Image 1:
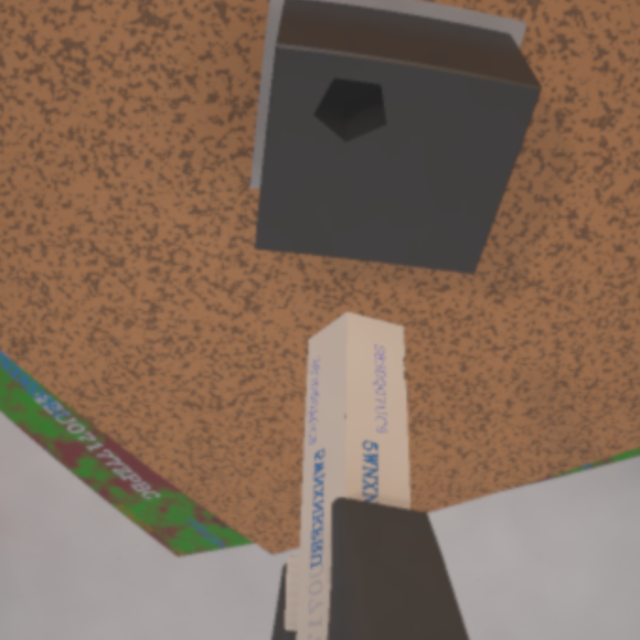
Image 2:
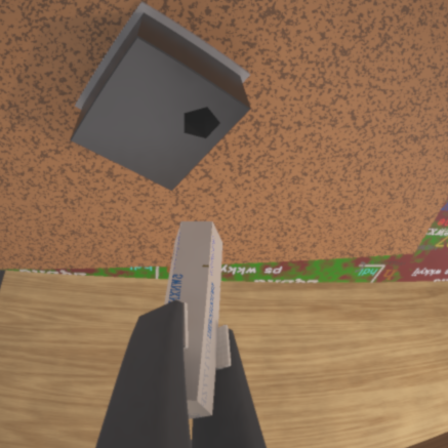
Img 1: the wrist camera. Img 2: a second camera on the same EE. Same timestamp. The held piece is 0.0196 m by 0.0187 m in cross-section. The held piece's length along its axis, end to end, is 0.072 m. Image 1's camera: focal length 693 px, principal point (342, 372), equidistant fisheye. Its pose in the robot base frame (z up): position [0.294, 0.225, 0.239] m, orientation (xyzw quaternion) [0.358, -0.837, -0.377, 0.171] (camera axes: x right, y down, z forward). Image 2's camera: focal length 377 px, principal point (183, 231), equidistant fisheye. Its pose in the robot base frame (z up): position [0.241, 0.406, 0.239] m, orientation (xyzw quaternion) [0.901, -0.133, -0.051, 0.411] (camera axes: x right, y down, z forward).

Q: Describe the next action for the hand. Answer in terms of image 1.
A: Tilt the held piece's tail end 2.0° right and 8.5° to the near side, pivoting on its tip. Twist it 13.0° counterclockwise, as seen from its tail end. Shift the held piece 1.2 mm right and 6.5 mm to the near side. Then push it straight in.
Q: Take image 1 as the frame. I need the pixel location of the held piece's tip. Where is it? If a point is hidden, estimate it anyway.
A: (359, 341)
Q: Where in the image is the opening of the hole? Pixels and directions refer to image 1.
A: (352, 109)
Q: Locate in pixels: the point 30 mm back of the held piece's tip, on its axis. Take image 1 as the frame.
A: (359, 475)
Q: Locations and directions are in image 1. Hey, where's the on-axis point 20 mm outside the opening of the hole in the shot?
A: (354, 141)
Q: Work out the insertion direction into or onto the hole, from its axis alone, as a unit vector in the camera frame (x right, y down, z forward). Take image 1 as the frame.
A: [-0.02, -0.75, 0.66]
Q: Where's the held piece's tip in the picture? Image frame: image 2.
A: (198, 236)
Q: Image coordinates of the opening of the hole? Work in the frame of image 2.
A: (200, 123)
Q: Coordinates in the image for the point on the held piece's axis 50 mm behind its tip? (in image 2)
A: (185, 345)
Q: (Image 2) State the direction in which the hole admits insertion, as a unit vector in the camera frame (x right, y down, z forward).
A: [-0.02, -0.75, 0.66]
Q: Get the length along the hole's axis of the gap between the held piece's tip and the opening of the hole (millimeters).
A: 90.3 mm
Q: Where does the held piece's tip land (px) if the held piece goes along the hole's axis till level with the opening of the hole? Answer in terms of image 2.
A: (191, 117)
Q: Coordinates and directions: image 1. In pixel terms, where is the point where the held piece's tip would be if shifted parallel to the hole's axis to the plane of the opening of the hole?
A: (349, 128)
